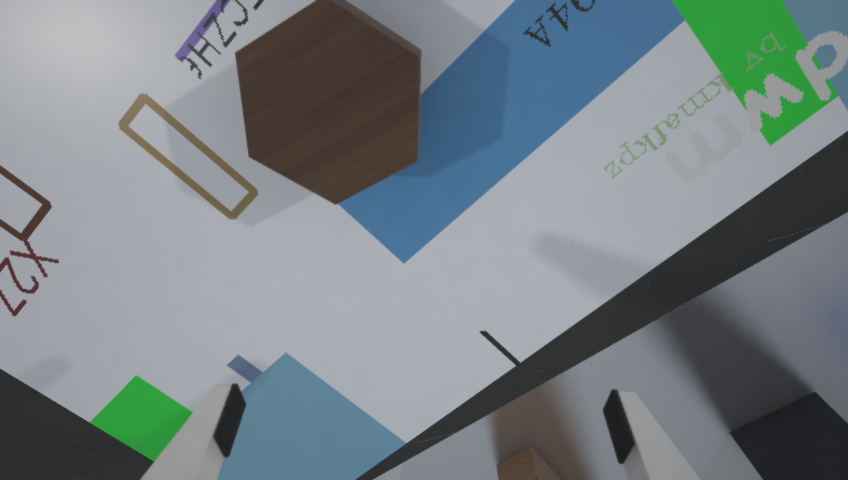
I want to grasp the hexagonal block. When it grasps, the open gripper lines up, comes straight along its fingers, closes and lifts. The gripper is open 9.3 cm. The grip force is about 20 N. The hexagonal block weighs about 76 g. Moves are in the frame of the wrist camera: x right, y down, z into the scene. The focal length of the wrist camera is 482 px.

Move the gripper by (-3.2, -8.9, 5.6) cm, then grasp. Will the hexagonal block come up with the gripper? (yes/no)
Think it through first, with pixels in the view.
Open fingertips: (213, 105) and (464, 108)
Their height above the table: 2.6 cm
Way in: clear.
The fingers overlap it by 1.6 cm from their tips.
Width at the pads: 5.9 cm
Once gripped, the pads press on it head-on.
Weight: about 76 g
Center of mass: (340, 100)
The pads can hold that.
Answer: yes
